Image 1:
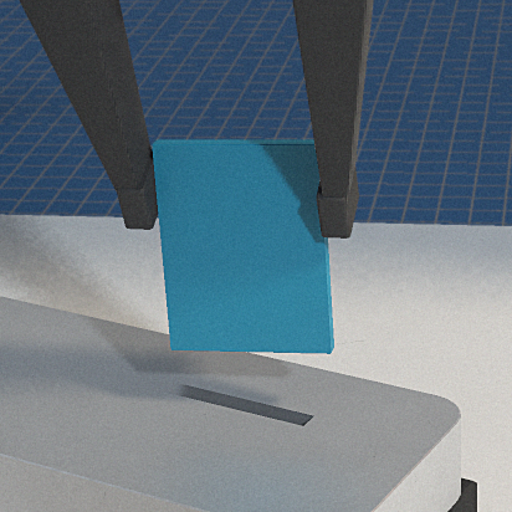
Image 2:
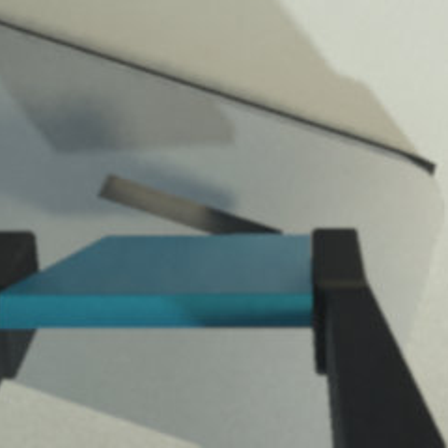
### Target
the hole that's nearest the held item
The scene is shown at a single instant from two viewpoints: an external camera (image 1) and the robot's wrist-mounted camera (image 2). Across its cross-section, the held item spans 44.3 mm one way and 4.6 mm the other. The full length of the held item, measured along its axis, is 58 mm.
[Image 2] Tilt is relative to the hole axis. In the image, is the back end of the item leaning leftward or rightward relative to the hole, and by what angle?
Leftward, 2.0°

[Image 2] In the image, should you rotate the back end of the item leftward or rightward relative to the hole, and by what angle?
Rightward, 2.0°

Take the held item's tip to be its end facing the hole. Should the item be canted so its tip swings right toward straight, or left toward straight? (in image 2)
Left

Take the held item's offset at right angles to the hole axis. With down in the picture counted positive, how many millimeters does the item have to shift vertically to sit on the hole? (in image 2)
-3.5 mm

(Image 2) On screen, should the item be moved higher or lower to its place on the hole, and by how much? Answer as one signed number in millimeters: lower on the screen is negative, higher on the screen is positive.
+3.5 mm

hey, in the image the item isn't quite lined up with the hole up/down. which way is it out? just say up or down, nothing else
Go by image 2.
down

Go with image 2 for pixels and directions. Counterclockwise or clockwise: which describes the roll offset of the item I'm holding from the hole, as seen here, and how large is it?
Counterclockwise, 18.3°.

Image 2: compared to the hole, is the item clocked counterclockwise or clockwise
counterclockwise

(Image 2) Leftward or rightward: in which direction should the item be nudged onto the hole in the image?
Leftward

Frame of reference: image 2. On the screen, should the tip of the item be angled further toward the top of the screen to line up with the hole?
Yes

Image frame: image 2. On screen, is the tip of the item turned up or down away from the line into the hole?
down
